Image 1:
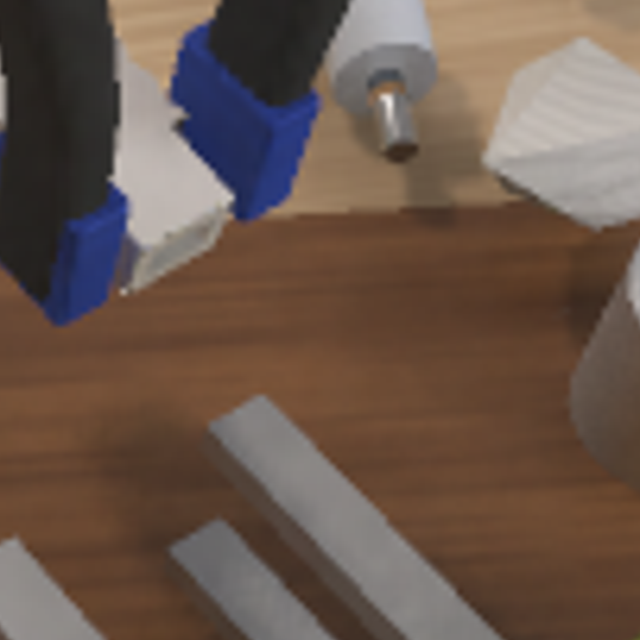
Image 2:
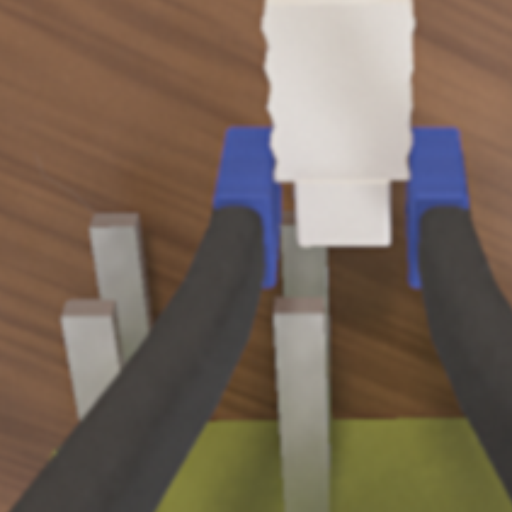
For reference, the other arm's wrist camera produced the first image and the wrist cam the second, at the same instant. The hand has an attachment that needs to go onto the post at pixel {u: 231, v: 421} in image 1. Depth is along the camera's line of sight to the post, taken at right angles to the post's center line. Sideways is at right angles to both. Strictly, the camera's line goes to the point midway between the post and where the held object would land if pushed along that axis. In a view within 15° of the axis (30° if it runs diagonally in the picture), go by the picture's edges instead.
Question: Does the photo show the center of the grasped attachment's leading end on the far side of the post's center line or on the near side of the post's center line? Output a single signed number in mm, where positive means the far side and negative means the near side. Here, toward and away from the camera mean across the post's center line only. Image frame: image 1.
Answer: 0
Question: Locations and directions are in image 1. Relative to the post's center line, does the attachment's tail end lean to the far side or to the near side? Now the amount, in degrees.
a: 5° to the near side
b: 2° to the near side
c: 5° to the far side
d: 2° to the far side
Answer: a
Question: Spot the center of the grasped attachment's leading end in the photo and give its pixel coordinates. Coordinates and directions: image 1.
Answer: [179, 247]
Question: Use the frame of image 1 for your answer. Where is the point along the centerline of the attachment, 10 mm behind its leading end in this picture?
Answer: [123, 183]
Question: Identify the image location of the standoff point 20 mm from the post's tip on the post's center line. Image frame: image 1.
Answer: [114, 299]
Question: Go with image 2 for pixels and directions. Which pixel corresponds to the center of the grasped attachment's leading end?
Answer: [344, 224]
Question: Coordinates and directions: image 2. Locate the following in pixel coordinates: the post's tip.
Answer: [299, 305]
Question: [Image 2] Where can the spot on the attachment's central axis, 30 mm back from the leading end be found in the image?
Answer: [339, 51]
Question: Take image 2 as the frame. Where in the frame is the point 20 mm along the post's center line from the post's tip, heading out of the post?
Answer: [295, 200]
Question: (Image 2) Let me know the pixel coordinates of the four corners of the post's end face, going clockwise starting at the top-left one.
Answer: [275, 297], [324, 296], [324, 313], [274, 314]
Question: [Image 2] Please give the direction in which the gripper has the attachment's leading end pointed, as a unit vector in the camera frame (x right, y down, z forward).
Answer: [0.02, 0.80, 0.60]
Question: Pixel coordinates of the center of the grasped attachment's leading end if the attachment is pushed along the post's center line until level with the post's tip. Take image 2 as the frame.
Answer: [345, 325]
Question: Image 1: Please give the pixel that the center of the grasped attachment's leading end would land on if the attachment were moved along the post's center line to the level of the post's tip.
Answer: [293, 363]
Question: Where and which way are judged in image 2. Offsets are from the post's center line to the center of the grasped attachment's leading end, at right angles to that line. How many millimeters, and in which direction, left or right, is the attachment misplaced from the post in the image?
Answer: 7 mm, right
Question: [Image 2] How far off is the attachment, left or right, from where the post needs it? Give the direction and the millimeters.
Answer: 7 mm right
